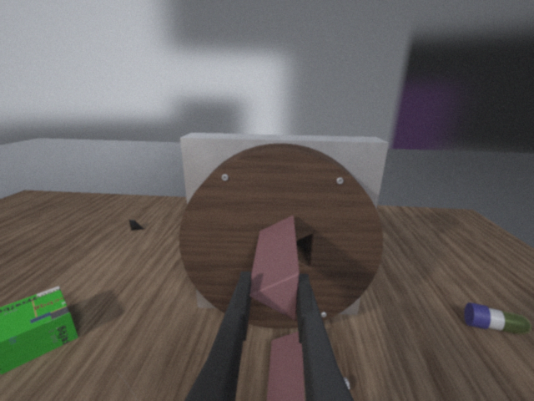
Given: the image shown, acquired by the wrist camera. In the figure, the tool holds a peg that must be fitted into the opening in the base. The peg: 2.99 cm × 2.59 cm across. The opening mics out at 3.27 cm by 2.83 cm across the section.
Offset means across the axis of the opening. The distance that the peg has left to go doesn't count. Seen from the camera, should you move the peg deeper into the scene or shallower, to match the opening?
Deeper
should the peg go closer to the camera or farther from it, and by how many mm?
farther from the camera, 21 mm
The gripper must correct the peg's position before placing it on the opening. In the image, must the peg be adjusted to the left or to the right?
To the right
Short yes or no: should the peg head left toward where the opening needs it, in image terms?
No
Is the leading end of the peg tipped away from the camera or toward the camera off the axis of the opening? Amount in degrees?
away, 3°
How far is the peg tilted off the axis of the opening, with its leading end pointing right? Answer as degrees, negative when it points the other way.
0
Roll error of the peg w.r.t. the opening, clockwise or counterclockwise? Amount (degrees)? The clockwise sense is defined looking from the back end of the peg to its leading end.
0°
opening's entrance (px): (299, 251)
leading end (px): (281, 231)
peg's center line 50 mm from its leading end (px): (281, 264)
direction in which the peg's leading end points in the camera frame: [0.05, -0.33, 0.94]
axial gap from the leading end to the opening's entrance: 4 mm
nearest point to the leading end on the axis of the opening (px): (300, 253)
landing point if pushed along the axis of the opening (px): (281, 229)
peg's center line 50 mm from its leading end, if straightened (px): (281, 268)
